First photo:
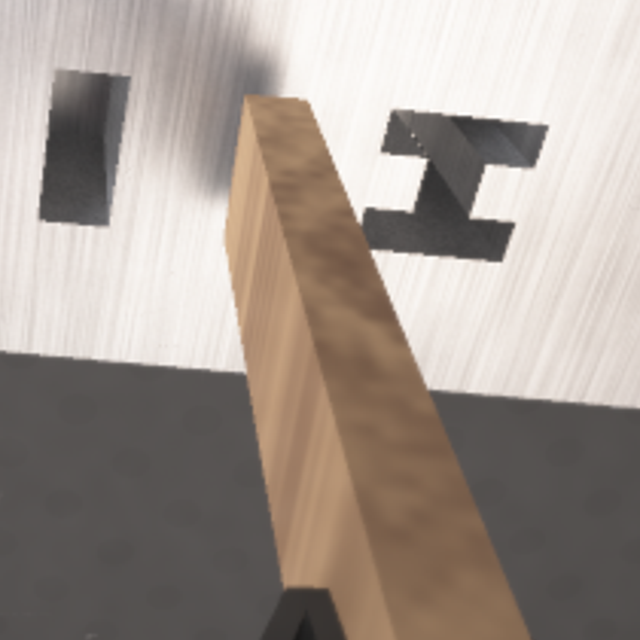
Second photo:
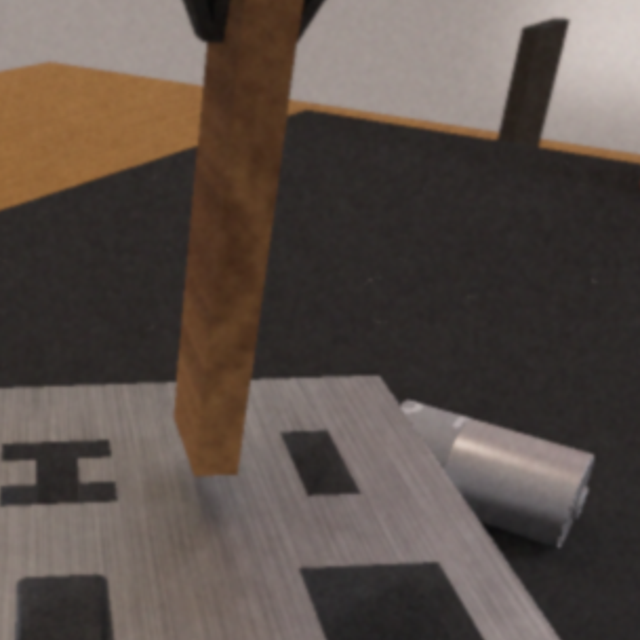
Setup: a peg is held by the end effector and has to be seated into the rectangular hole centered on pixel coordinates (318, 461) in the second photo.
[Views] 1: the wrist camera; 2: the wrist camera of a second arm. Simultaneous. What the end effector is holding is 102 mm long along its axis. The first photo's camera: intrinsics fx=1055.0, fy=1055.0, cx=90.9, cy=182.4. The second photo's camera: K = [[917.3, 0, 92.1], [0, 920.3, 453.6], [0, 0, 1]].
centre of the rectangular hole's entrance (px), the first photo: (82, 151)
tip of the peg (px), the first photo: (264, 170)
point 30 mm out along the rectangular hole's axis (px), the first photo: (83, 246)
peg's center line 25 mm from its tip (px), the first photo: (286, 253)
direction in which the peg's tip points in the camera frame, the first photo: [0.03, -0.45, 0.89]
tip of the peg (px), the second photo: (204, 444)
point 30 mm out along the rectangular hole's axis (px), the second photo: (335, 343)
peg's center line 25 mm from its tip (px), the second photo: (215, 342)
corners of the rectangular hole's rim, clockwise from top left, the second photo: (279, 431), (327, 430), (361, 493), (307, 496)
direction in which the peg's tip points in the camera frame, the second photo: [-0.03, 0.84, 0.54]
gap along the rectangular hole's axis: 8 mm
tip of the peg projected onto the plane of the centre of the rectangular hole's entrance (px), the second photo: (202, 474)
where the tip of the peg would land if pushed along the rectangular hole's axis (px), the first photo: (256, 148)

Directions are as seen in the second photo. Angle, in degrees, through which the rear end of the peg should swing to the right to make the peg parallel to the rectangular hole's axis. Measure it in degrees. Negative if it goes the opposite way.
-2.1

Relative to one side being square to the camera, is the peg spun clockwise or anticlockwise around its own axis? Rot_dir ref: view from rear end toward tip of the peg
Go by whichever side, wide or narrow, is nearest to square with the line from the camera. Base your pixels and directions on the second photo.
anticlockwise

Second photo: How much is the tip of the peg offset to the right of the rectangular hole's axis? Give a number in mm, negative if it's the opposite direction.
-26

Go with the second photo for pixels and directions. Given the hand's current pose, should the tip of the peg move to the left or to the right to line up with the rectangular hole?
right

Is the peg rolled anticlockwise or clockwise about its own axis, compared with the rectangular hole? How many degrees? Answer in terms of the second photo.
2.6 degrees anticlockwise

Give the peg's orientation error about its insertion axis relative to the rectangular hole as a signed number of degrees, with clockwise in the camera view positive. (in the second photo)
-2.6°

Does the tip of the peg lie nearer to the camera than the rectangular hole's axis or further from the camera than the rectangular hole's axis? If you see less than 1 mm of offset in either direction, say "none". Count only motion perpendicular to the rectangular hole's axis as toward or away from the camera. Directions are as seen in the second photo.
nearer

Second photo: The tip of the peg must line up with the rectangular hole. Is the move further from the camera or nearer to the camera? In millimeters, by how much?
11 mm further

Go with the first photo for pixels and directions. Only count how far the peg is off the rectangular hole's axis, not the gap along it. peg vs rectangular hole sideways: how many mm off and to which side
28 mm, right

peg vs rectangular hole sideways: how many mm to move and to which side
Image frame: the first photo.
28 mm, left
